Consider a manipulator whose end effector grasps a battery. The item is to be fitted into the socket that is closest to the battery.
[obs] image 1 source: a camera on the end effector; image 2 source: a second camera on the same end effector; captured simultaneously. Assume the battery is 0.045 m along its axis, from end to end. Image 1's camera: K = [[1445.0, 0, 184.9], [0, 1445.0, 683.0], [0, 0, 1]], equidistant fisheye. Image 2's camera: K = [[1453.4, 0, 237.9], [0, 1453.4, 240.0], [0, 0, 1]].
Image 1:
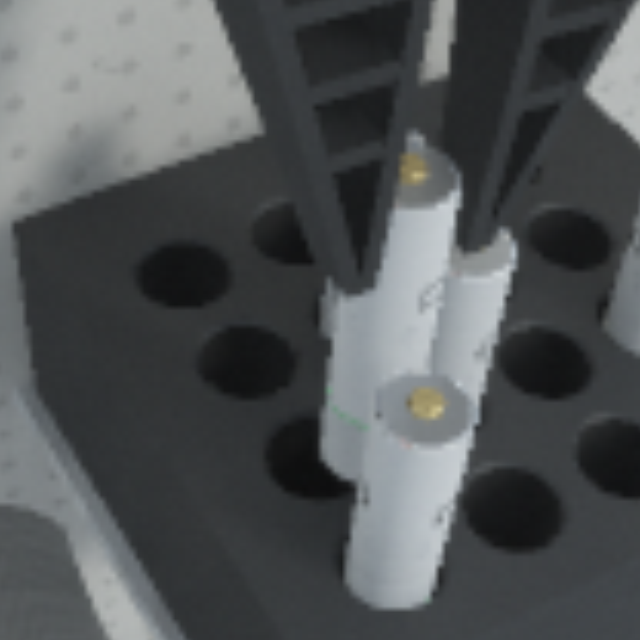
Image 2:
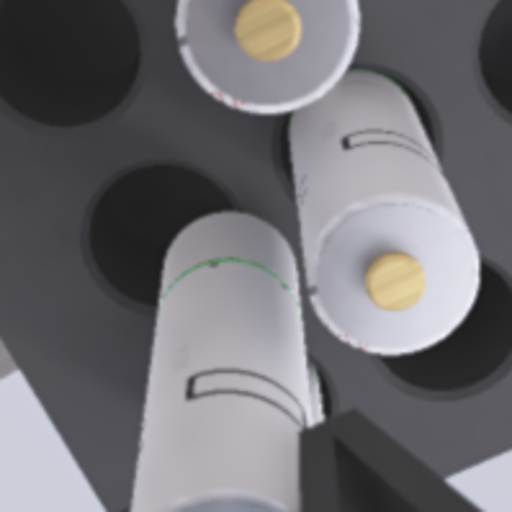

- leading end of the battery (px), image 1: (364, 449)
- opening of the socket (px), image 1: (316, 454)
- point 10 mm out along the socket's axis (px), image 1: (322, 402)
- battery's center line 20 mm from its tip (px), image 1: (382, 338)
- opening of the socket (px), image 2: (164, 240)
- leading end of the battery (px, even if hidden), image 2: (230, 273)
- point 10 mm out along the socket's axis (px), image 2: (158, 285)
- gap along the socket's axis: 3.1 mm
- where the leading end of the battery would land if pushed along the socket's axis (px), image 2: (230, 259)
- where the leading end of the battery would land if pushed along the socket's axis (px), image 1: (361, 465)
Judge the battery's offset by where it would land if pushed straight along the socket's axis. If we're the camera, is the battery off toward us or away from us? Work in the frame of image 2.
away from us
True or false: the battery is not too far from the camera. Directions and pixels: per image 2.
False
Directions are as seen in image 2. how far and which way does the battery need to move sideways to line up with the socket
5.5 mm left
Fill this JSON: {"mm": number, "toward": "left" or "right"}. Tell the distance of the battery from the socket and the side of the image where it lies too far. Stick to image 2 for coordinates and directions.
{"mm": 5.5, "toward": "right"}
